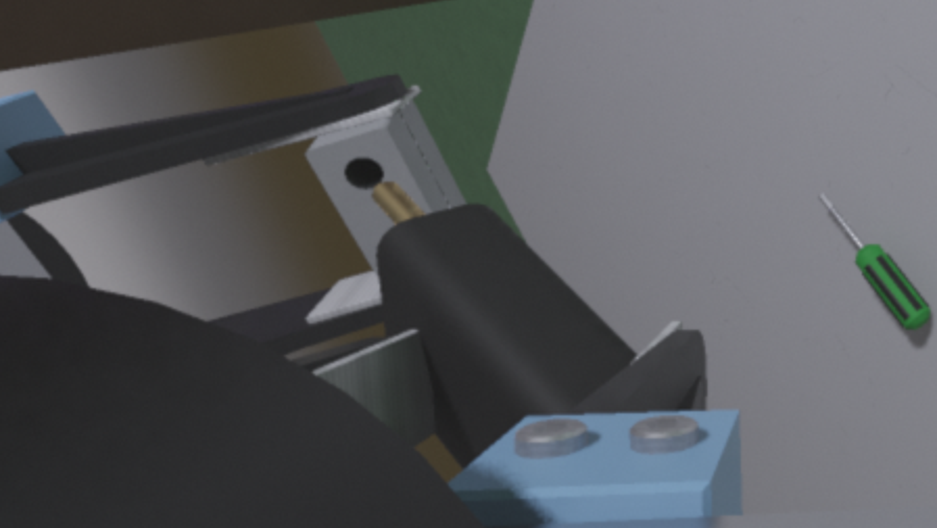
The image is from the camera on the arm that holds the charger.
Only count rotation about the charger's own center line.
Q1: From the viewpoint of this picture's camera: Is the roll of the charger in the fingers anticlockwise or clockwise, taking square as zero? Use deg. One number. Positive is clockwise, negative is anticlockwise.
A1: 16.7

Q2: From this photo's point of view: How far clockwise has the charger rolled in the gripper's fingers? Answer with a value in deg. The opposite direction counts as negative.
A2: 16.7
